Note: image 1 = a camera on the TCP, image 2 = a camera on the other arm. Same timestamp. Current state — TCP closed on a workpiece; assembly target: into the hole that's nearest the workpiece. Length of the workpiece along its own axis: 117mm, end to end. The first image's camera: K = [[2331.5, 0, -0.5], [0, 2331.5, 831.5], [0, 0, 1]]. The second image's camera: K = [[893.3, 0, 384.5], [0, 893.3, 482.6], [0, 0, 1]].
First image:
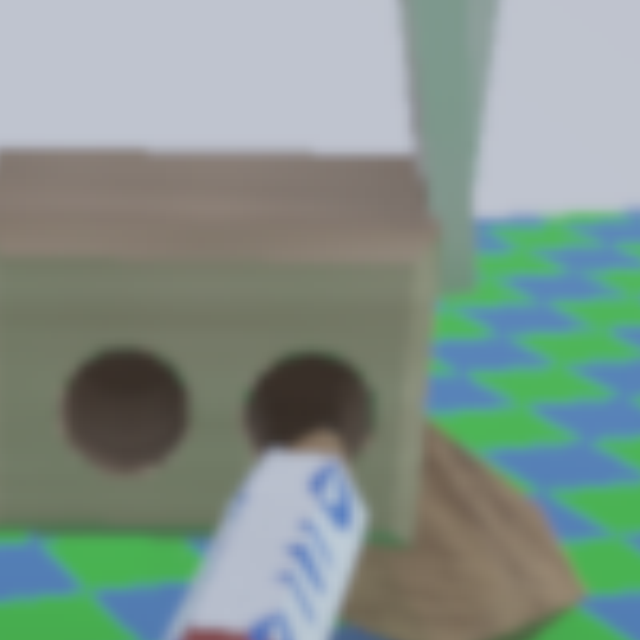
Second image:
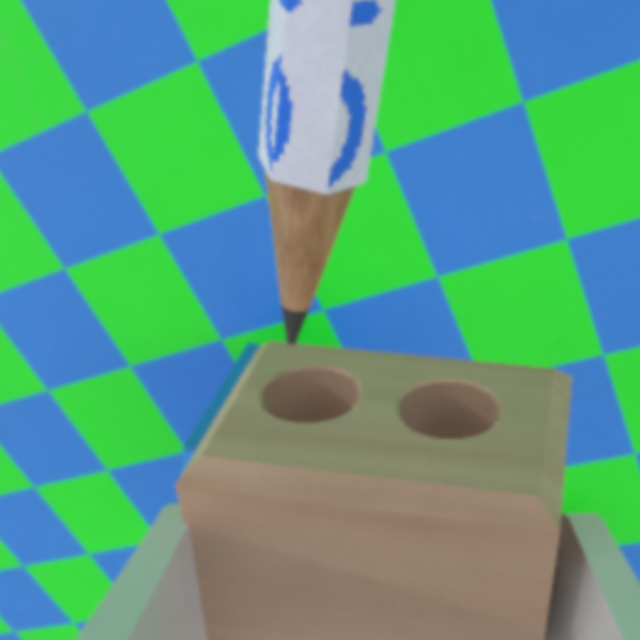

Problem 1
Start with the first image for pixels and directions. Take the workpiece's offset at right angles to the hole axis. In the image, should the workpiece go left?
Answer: Yes
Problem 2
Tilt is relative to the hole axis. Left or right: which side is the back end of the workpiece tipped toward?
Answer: Left
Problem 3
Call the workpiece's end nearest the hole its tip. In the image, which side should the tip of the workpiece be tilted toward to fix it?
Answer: Left
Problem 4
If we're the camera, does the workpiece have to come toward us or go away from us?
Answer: away from us
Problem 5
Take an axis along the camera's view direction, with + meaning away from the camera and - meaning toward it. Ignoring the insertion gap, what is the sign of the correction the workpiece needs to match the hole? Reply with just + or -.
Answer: +
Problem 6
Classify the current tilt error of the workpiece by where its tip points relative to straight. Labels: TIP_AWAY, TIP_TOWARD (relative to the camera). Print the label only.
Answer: TIP_AWAY
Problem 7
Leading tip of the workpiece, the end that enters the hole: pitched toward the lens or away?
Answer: Away
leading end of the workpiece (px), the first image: (330, 432)
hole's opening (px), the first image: (308, 417)
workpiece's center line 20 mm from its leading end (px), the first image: (299, 509)
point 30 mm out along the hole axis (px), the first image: (330, 540)
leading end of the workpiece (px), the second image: (291, 342)
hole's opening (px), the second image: (310, 392)
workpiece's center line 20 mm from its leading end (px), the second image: (311, 171)
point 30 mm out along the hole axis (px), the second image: (289, 135)
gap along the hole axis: 7 mm
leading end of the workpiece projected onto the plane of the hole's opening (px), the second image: (296, 396)
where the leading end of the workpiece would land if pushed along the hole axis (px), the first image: (325, 405)
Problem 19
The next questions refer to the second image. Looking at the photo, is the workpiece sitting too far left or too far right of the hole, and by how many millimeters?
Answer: Too far left, 2 mm
